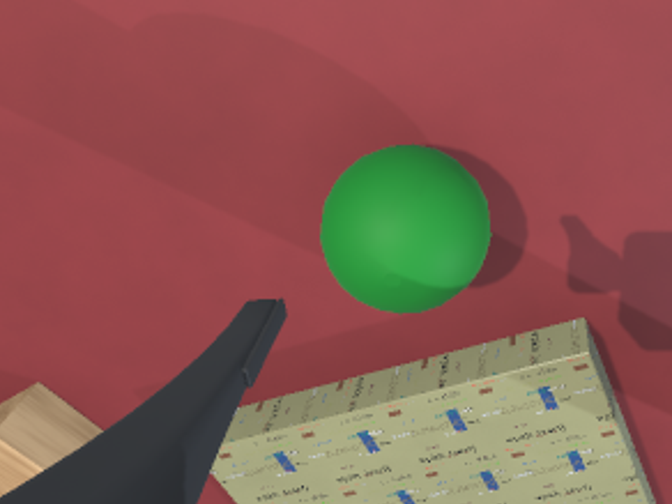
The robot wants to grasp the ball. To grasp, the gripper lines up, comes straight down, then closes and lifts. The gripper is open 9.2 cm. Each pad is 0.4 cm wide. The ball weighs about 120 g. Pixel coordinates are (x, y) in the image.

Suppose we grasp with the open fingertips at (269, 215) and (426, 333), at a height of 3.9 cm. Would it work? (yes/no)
no
